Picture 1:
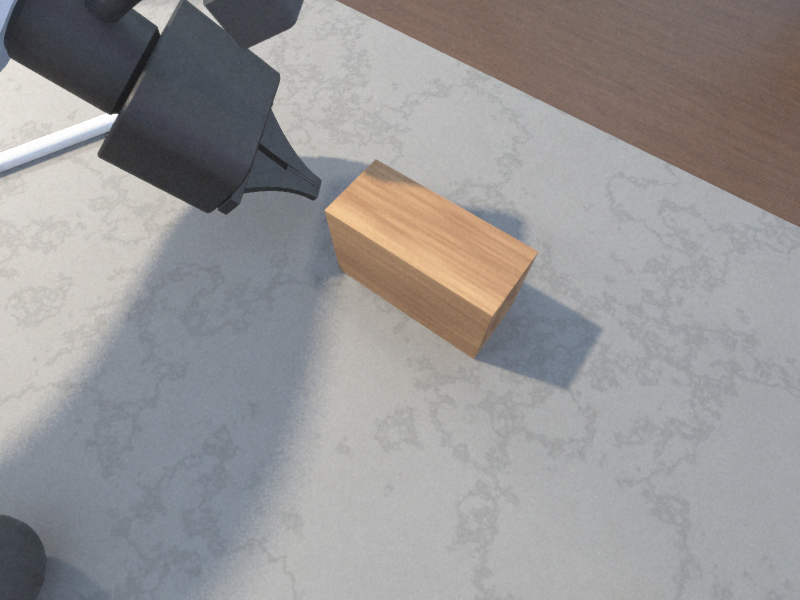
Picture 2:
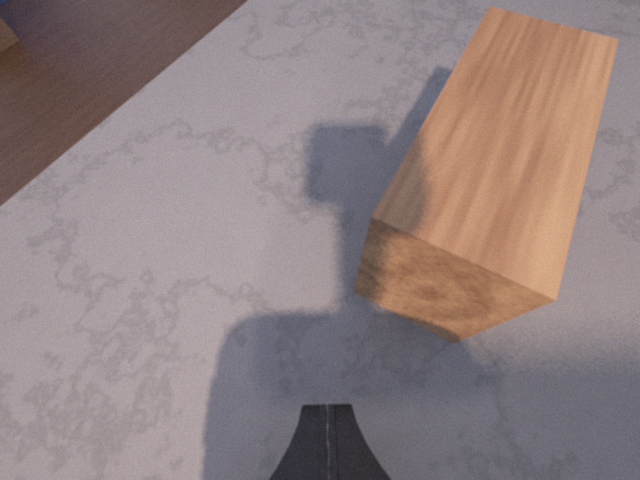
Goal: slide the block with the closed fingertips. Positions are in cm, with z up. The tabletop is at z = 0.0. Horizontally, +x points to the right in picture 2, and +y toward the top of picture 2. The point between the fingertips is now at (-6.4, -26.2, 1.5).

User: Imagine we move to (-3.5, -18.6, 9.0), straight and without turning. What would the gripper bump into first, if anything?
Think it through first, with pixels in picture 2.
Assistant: Path of the gripper's tip: (327, 408) to (460, 13)
Height above the table: 1.5 cm to 9.0 cm
After 5.4 cm, a finger hits the block at (408, 249).
Answer: The block
